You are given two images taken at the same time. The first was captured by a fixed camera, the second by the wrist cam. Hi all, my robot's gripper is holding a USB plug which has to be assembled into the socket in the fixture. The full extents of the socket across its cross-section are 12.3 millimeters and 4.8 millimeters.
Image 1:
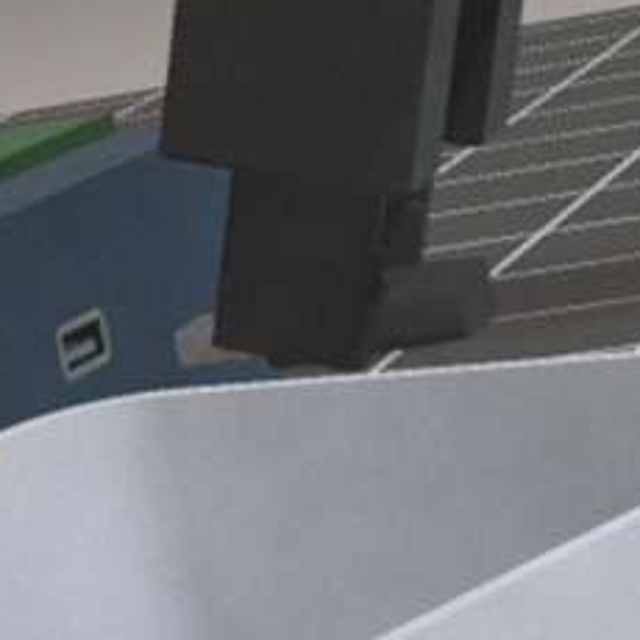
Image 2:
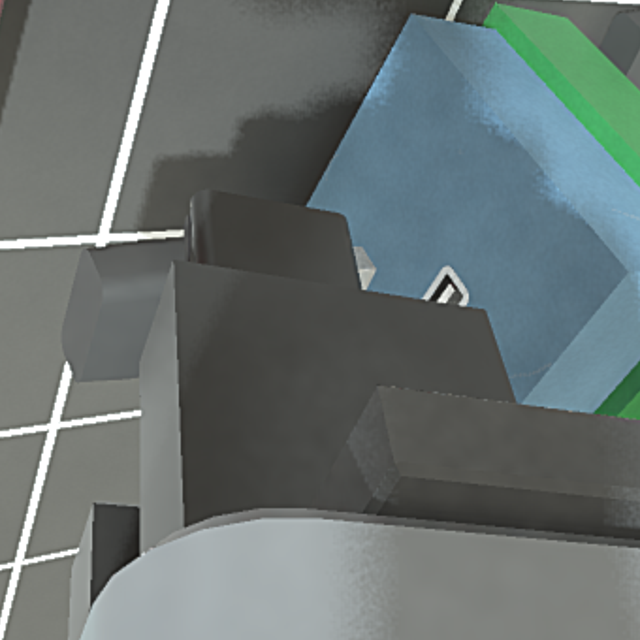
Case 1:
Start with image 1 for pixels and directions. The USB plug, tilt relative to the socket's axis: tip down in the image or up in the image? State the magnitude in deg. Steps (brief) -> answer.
Tip at [189, 342]
30 mm back along its center line: [417, 305]
If it were straight, that would be at [409, 311]
The difference has a component of 4.9 px up in the image
At about 8.13 px/mm, that's 4.9 / 8.13 = 0.6 mm
Its rear end leans asin(0.6 / 30) = 1° that way, so its tip points down in the image
Answer: down, 1 deg

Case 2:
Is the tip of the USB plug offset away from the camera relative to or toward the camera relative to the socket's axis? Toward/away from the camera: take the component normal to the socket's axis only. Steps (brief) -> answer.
Image 1: tip at [189, 342], socket at [83, 344]
Image 2: tip at [353, 289], socket at [434, 314]
Let g be the gap along the axis, d the offset away from image 1's camera, and s the offset downward in image 1
s ≈ 1.6 mm
In image 1 it looks 13.1 mm out along the axis: 0.9 g + 0.43 d = 13.1
In image 2 it looks -3.6 mm across the axis (down is positive): 0.56 d - 0.83 s = -3.6
Solving: g = 16.5 mm, d = -4.1 mm
Answer: toward

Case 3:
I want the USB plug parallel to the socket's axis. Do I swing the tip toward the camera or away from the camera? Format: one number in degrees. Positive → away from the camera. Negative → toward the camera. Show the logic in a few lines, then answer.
Tip at [189, 342]
30 mm back along its center line: [417, 305]
If it were straight, that would be at [409, 311]
The difference has a component of 9.9 px away from the camera
At about 3.02 px/mm, that's 9.9 / 3.02 = 3.3 mm
Its rear end leans asin(3.3 / 30) = 6° that way, so its tip points toward the camera
Answer: 6

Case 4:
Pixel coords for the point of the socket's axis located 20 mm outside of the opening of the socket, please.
[226, 324]

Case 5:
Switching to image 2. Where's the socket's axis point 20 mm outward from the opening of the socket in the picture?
[321, 317]

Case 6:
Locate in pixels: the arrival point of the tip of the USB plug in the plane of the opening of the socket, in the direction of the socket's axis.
[446, 288]

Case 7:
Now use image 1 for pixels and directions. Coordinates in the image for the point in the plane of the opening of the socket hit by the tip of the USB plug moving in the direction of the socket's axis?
[71, 358]
